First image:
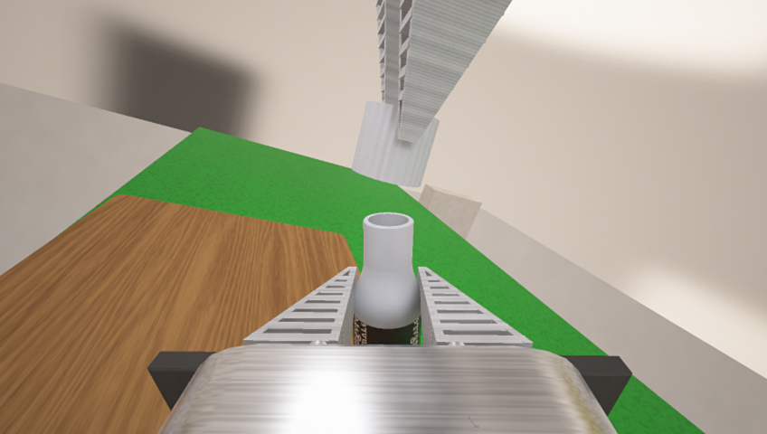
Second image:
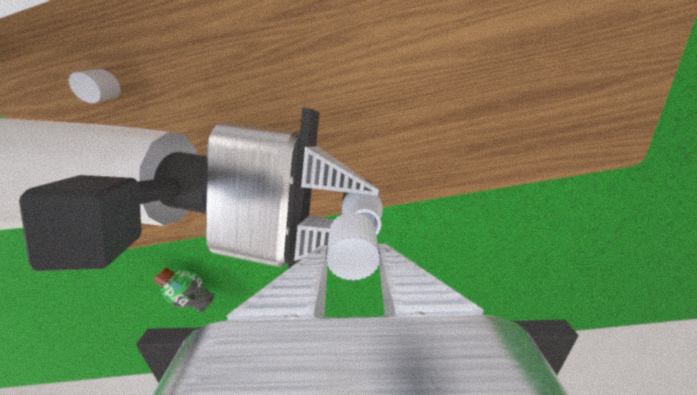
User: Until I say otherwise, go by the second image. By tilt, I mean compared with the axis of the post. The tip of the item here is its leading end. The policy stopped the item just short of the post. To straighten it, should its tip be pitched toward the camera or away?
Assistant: Its tip should be pitched away from the camera.

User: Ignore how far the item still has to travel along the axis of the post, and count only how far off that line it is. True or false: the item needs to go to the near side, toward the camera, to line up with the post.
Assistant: False

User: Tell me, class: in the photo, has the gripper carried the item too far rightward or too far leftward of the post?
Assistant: It has carried it too far leftward.

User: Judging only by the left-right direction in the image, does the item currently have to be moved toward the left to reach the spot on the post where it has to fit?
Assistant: No
